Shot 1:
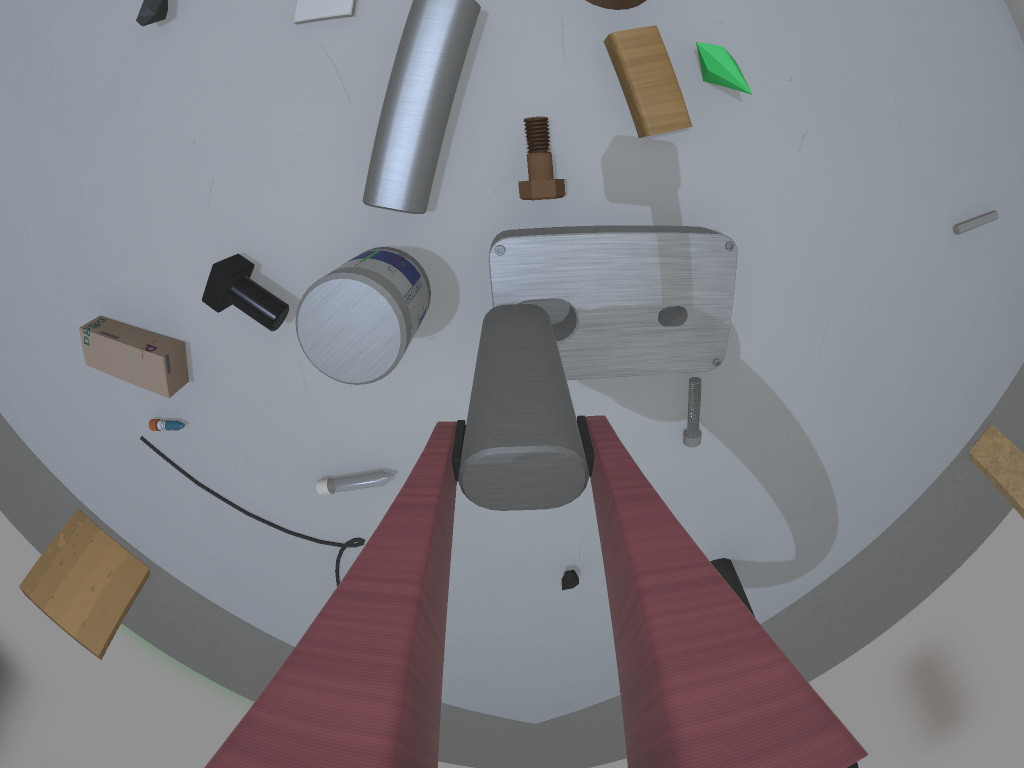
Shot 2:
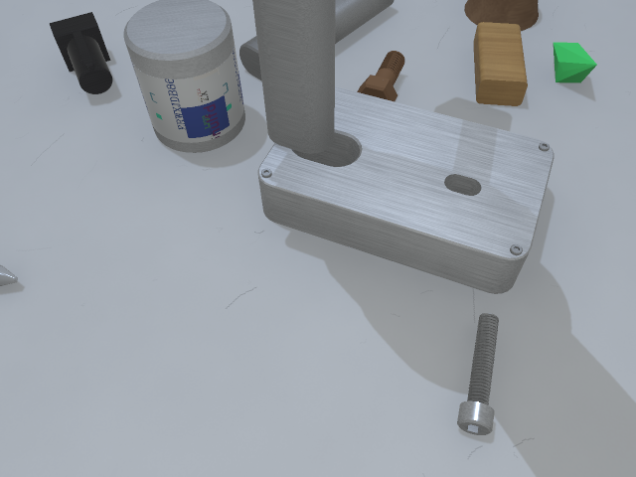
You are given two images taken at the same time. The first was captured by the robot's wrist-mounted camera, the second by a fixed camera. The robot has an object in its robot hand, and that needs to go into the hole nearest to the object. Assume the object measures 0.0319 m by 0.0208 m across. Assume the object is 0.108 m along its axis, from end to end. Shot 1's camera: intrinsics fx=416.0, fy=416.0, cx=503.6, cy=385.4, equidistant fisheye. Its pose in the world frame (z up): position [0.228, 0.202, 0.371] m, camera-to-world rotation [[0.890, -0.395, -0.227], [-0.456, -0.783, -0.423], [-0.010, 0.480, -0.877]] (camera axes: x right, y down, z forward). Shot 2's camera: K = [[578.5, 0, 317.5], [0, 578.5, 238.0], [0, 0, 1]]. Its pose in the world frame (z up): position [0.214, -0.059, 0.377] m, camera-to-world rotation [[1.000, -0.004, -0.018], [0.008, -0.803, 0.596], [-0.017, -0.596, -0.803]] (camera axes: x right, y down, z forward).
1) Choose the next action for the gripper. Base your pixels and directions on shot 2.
Shift the object 11.3 mm right and 5.4 mm to the near side. Then push it straight in.
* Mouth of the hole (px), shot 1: (543, 322)
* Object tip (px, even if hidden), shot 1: (516, 324)
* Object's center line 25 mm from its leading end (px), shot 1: (517, 345)
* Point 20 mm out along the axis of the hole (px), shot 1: (546, 338)
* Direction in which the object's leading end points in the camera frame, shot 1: [0.01, -0.48, 0.88]
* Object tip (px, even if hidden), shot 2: (301, 136)
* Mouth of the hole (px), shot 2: (325, 145)
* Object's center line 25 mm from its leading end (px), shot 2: (298, 93)
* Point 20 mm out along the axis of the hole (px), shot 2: (325, 112)
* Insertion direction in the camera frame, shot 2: [0.02, 0.60, 0.80]
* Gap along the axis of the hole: 1.3 mm
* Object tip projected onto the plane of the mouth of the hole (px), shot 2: (301, 138)
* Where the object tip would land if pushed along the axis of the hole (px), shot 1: (516, 323)

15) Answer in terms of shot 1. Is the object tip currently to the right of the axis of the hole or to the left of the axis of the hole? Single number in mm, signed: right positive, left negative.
-12.5

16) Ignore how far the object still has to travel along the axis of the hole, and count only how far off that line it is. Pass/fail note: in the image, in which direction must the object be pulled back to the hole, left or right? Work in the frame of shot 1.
Right
